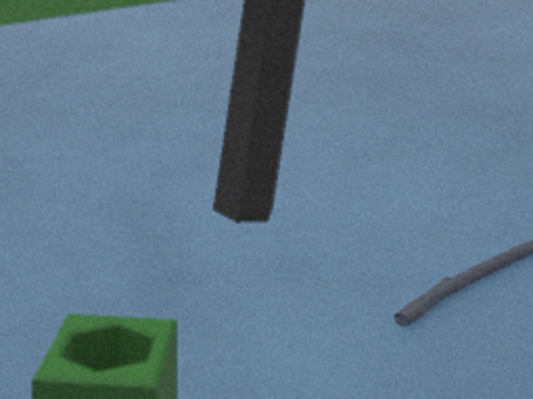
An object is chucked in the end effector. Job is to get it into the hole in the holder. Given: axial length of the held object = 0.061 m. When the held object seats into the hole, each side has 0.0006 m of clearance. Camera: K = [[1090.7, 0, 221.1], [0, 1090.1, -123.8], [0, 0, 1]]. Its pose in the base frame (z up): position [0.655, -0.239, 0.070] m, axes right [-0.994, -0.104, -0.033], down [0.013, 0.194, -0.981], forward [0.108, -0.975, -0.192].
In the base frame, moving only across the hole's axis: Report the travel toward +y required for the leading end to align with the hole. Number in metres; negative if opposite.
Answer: 0.034
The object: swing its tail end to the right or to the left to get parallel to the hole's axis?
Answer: Left
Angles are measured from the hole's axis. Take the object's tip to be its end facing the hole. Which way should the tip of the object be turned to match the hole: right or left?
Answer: Right
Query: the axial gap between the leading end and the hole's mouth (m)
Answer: 0.001 m
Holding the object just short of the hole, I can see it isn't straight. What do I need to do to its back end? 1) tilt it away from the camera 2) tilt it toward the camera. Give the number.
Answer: 1
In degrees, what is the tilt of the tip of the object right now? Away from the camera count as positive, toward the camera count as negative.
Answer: +4°
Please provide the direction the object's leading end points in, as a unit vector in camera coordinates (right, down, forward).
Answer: [-0.14, 0.98, 0.12]
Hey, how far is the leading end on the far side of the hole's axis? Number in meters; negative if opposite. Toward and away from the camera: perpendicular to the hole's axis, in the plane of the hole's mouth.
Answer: 0.033
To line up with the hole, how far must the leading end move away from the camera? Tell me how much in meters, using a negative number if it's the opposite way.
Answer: -0.033
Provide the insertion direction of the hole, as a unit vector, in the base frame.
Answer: [0.02, 0.13, -0.99]
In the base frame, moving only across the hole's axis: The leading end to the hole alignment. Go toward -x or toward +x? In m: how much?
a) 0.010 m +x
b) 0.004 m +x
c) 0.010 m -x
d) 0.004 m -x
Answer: a
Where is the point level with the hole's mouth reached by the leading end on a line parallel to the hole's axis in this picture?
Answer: [243, 215]
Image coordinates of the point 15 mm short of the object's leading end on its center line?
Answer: [260, 95]
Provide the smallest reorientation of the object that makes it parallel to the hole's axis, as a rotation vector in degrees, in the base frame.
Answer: [3, 8, 1]
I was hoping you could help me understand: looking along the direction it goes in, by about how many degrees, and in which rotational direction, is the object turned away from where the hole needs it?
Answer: 6° clockwise
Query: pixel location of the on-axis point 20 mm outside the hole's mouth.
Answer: [108, 138]
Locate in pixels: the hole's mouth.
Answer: [108, 344]
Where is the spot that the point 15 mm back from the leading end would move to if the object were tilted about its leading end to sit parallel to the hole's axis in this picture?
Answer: [243, 92]
